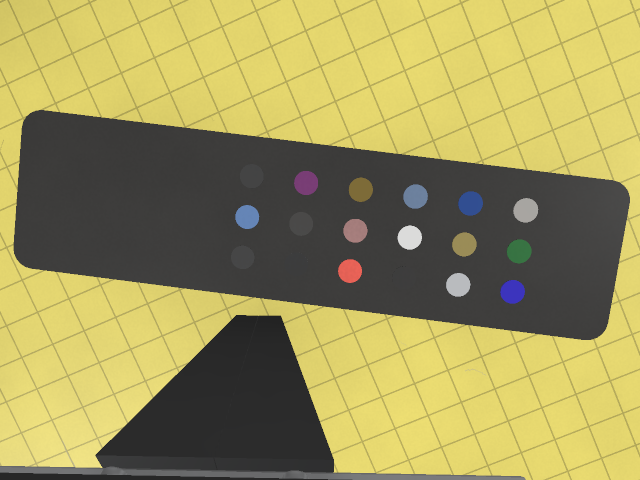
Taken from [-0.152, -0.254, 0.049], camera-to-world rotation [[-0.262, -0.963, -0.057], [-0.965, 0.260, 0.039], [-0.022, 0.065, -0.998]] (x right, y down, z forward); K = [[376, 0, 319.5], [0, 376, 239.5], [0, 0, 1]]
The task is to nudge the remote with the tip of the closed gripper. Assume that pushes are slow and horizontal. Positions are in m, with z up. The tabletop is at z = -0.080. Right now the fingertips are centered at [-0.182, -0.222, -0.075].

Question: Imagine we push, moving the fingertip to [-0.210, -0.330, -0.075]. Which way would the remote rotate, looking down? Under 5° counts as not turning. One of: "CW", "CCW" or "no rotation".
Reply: no rotation

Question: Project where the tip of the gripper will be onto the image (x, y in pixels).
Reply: [594, 324]

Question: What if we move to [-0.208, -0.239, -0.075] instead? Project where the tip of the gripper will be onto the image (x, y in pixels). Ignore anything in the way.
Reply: [328, 386]
